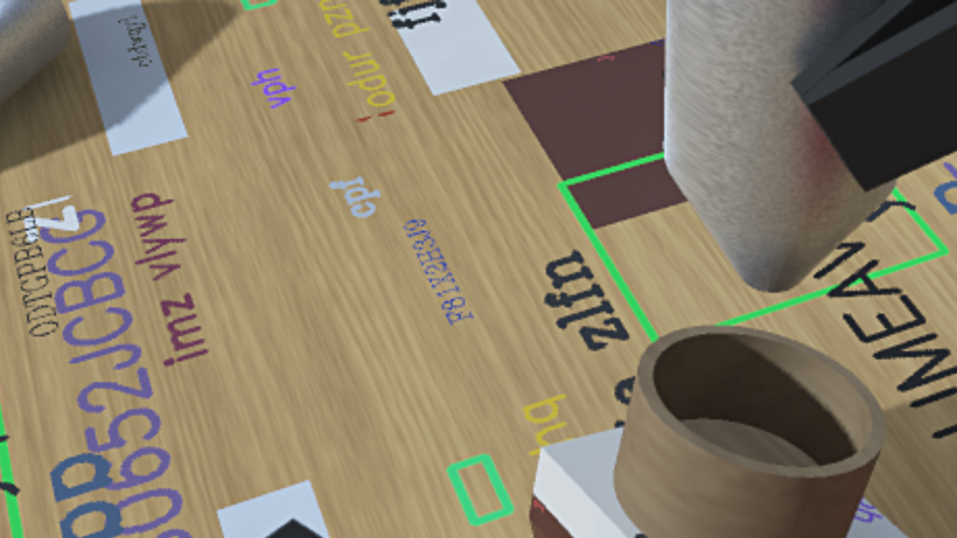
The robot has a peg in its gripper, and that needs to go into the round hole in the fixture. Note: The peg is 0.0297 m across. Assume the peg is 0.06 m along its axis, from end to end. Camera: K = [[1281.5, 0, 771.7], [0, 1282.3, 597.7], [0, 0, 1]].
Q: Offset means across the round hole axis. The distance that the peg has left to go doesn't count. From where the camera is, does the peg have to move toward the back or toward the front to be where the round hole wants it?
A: back
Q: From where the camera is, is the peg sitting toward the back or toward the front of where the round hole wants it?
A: front
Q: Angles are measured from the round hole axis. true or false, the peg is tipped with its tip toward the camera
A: false
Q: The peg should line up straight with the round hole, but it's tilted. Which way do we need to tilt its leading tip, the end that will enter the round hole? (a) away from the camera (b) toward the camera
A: b
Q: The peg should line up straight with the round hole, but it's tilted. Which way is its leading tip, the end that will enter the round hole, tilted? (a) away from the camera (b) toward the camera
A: a
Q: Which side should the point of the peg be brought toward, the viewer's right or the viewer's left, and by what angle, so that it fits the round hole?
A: The viewer's left, 8°
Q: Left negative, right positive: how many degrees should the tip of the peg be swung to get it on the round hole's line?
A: -8°
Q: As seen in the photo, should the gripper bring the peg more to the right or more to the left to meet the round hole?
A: It should bring it more to the right.
